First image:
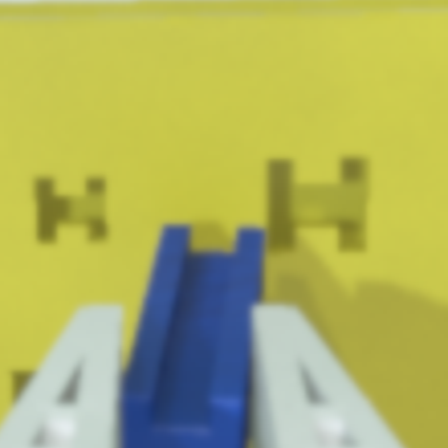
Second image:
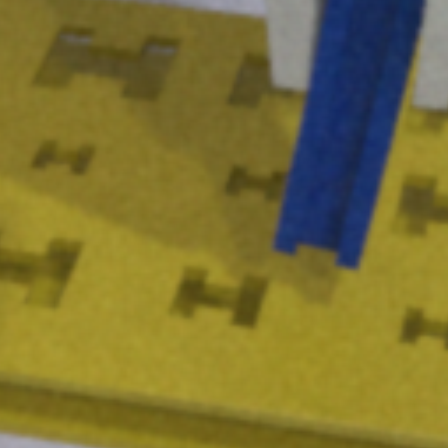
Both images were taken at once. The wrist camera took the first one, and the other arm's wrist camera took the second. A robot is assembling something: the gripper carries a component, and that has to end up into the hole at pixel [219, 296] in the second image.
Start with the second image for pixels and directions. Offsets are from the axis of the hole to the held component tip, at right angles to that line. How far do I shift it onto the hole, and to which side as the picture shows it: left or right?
12.0 mm to the left

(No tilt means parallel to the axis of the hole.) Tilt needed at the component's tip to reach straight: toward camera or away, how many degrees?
Away, 2°

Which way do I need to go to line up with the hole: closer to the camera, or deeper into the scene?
Closer to the camera.

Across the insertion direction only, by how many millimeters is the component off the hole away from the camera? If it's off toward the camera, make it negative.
+3.1 mm

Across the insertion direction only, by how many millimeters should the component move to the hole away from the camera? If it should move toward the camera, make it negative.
-3.1 mm

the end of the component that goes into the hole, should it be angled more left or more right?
right

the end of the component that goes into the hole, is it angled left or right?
left
